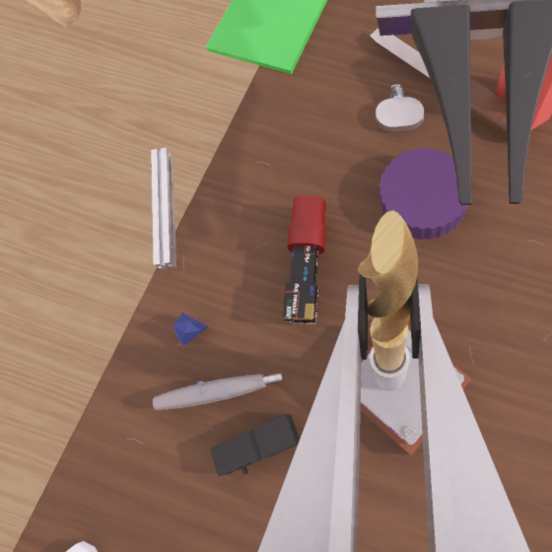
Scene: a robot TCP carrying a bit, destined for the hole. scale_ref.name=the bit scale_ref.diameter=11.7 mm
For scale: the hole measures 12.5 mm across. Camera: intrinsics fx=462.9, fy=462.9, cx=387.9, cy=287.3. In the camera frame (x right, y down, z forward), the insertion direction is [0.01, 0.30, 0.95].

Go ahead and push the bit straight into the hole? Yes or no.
Yes. It's lined up and straight, so slide it straight in.
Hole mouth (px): [389, 357]
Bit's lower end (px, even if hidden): [389, 357]
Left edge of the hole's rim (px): [374, 357]
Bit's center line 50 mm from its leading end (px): [389, 332]
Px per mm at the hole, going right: 2.4
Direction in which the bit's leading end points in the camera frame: [0.01, 0.30, 0.95]
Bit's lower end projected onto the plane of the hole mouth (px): [389, 357]
